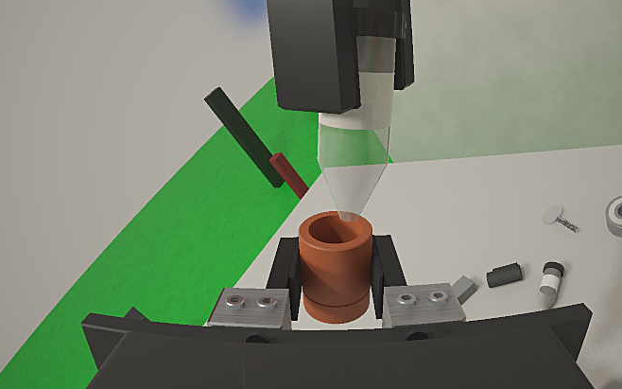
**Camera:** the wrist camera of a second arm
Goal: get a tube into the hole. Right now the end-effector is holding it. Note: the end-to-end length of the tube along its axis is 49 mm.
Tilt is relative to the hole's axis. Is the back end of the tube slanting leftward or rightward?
It slants rightward.
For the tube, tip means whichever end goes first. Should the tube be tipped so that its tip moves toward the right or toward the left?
Its tip should move toward the right.
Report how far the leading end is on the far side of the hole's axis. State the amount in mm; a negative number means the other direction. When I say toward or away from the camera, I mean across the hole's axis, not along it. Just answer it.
-23.9
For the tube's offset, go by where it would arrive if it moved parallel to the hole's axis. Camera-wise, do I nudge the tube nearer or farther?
farther
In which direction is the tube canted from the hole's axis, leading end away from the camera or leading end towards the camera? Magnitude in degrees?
towards, 6 degrees
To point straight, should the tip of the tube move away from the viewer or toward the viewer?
away
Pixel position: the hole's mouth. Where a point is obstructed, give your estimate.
[335, 228]
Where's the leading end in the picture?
[348, 218]
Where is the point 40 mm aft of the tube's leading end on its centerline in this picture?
[358, 50]
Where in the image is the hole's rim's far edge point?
[335, 215]
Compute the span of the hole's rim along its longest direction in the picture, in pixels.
54 px
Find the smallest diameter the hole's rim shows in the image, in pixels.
28 px
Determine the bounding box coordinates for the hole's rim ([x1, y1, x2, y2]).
[308, 215, 362, 243]
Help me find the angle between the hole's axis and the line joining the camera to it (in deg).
58 degrees
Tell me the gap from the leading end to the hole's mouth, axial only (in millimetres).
17.8 mm
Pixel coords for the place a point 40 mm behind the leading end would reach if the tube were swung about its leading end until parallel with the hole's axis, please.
[346, 52]
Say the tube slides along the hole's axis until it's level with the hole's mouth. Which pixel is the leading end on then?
[348, 275]
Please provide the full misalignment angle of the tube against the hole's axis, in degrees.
7 degrees
